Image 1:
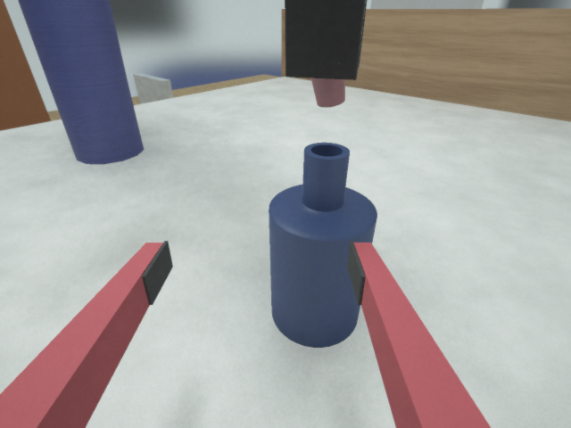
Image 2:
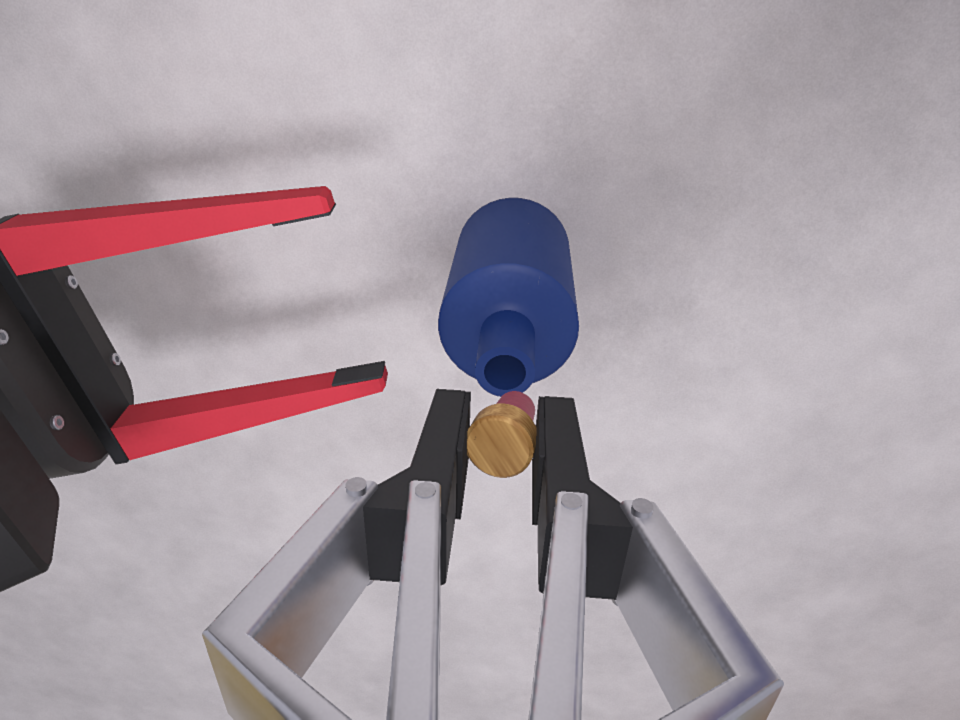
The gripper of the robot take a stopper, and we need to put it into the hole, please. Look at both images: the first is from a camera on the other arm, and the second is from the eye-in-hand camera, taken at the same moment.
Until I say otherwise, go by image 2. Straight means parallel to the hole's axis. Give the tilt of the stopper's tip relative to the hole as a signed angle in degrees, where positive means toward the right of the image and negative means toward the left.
+10.3°
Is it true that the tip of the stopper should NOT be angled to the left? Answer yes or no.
no
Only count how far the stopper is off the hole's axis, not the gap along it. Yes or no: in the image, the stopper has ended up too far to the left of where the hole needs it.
No
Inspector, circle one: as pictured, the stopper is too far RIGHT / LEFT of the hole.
Right
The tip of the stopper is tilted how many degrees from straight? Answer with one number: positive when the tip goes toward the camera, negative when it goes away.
-10.7°
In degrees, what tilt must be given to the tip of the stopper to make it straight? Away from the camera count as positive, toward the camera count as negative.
-10.7°
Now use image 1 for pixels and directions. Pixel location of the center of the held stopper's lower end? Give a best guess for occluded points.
(330, 101)
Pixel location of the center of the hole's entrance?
(326, 150)
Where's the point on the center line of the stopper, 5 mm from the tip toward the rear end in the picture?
(329, 89)
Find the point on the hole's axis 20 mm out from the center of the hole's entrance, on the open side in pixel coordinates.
(330, 103)
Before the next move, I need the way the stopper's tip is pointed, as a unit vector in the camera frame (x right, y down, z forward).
[0.21, 0.75, 0.63]
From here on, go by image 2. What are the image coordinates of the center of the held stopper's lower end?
(516, 408)
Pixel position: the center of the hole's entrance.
(504, 372)
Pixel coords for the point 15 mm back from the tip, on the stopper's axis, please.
(505, 431)
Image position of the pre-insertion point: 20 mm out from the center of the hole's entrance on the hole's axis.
(502, 409)
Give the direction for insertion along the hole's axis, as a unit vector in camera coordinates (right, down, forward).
[0.07, -0.53, 0.84]
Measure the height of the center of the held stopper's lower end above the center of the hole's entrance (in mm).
20 mm
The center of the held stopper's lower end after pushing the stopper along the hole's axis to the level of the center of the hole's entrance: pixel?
(517, 372)
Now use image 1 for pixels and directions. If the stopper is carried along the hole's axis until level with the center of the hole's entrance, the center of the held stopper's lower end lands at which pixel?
(327, 146)
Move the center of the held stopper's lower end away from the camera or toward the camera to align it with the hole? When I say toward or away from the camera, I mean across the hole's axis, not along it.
toward
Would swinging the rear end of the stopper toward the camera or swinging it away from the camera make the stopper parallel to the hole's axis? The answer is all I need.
away
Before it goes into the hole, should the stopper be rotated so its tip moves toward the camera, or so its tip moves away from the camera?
It should be rotated so its tip moves toward the camera.
